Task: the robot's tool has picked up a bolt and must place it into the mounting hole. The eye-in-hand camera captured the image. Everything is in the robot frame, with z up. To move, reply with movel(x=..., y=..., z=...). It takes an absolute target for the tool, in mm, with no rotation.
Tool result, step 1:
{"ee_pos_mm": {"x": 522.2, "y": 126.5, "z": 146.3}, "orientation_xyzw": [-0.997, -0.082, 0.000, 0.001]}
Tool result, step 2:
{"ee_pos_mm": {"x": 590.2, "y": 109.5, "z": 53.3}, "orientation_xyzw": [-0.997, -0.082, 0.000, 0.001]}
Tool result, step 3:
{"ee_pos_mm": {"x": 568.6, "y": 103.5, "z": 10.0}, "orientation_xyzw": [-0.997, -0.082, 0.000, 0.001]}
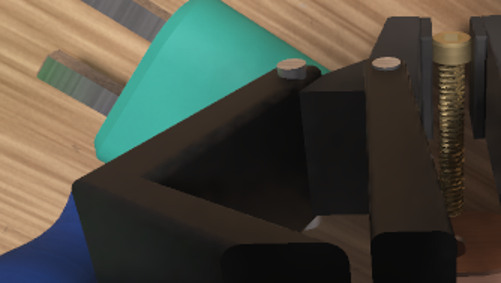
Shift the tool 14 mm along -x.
movel(x=554.6, y=103.5, z=10.0)
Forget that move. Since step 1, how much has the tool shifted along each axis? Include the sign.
{"x": 46.4, "y": -23.0, "z": -136.3}
